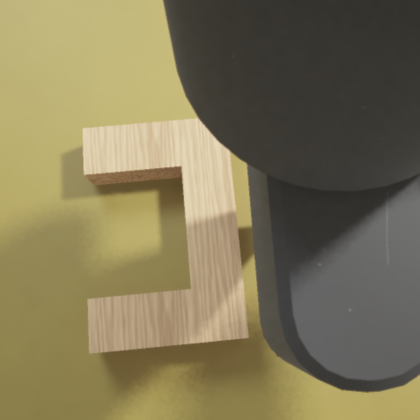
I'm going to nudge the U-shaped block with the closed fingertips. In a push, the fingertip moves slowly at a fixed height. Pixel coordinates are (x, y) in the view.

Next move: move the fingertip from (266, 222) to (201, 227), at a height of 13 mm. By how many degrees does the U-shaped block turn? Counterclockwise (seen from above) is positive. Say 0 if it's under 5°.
0
